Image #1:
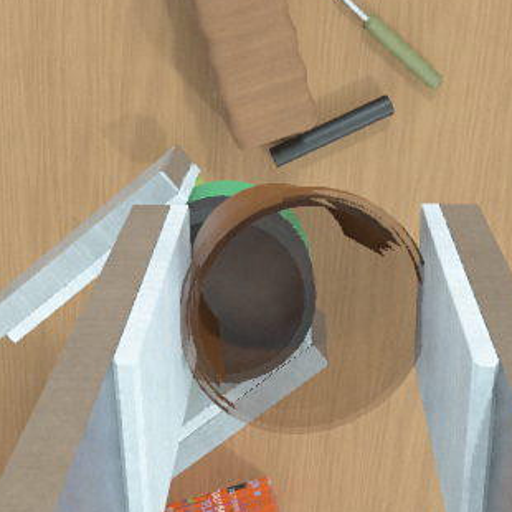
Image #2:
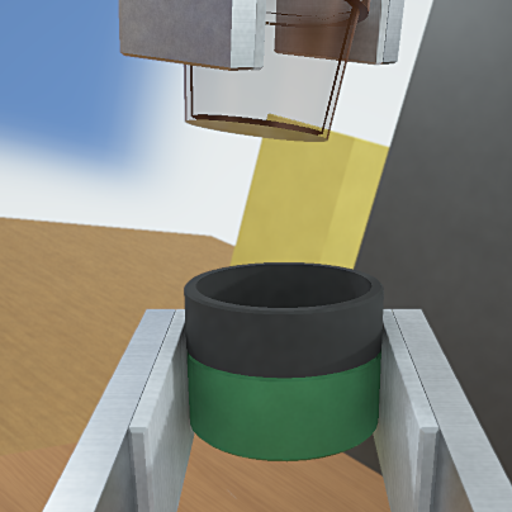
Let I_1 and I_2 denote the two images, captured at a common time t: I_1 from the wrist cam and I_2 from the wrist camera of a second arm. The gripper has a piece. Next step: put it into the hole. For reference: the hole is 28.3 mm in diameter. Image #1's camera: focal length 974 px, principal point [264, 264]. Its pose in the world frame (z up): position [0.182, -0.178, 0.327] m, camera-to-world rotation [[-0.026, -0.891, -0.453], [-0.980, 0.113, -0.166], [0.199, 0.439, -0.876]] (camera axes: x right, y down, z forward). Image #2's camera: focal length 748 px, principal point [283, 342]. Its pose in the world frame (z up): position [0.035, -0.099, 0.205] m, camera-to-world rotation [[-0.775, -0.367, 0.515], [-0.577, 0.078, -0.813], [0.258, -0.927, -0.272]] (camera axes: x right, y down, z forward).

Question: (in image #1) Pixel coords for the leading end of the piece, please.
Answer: [273, 265]

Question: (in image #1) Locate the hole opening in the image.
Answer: [223, 298]

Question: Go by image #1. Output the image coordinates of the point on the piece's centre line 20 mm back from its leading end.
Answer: [303, 309]

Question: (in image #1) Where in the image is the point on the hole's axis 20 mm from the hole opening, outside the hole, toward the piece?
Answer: [218, 339]

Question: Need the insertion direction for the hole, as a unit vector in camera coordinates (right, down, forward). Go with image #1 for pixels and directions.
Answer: [0.00, -0.28, 0.96]

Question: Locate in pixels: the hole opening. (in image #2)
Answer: [283, 283]

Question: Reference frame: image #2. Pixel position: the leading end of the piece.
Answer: [256, 131]

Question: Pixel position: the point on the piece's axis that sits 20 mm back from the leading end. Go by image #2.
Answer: [270, 7]

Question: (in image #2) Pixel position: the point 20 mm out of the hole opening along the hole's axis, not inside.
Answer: [283, 156]

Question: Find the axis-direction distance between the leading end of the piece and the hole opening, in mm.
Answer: 22.9 mm

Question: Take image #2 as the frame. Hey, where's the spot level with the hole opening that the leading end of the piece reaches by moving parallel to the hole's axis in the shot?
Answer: [258, 263]

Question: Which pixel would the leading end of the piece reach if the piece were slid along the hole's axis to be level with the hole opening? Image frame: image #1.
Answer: [271, 226]

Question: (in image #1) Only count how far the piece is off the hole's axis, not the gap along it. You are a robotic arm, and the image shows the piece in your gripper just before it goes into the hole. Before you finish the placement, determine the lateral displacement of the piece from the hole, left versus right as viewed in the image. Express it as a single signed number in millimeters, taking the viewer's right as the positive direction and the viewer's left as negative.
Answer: +7.6 mm

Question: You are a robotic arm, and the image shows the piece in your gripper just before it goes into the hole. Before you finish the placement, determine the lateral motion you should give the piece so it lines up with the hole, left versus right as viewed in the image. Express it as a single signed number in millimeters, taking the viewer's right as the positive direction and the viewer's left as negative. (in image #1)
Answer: -7.6 mm

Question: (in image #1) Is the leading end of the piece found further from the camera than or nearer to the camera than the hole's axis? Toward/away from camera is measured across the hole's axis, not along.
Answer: nearer

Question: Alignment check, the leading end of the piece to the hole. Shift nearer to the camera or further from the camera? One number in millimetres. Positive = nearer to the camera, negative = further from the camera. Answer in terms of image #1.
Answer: -13.3

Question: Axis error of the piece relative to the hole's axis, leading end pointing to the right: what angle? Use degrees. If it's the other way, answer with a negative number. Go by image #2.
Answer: -7
